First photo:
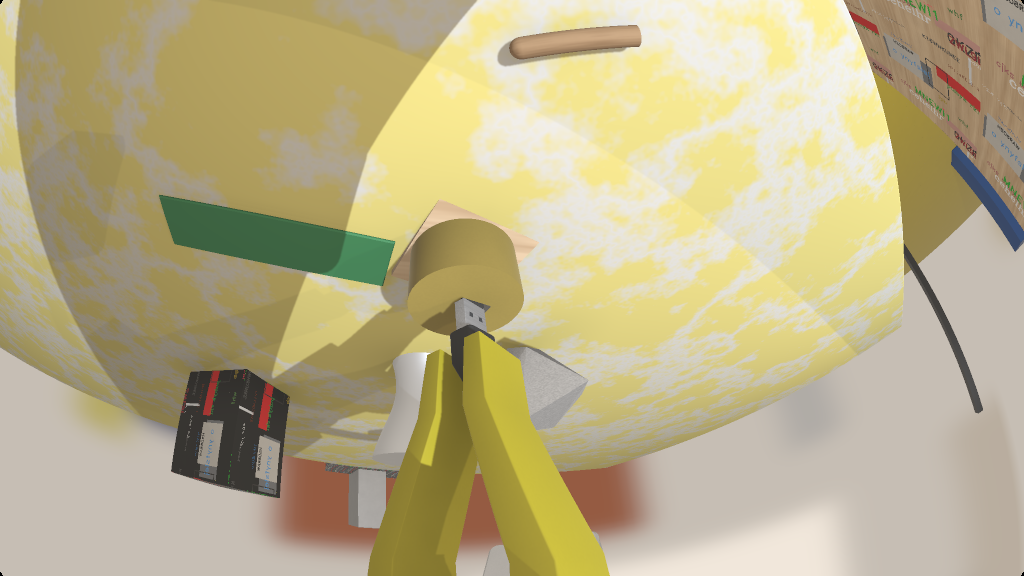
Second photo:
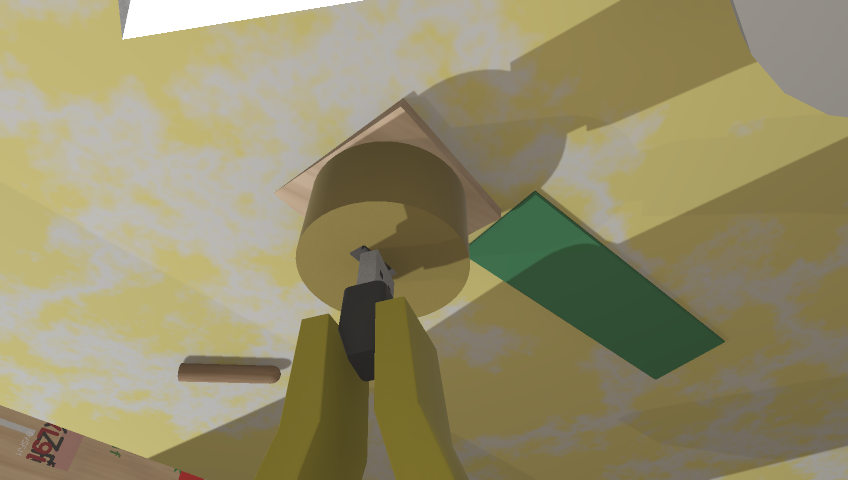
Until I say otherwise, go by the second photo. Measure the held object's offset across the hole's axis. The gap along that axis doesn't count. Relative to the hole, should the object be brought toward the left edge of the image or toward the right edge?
It should be brought toward the left edge.
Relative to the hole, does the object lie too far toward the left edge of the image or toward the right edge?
It lies too far toward the right edge.
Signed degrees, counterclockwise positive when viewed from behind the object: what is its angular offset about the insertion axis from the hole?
-20
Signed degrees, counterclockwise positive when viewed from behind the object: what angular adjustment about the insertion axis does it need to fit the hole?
+20
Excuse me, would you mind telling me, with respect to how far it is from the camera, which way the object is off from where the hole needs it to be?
Too far from the camera
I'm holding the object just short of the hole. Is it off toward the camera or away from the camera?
It's off away from the camera.
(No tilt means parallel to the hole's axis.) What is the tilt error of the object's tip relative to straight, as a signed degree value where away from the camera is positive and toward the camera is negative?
+4°
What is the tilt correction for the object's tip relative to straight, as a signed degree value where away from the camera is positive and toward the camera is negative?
-4°
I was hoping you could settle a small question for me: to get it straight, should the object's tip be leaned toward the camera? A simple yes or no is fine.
Yes
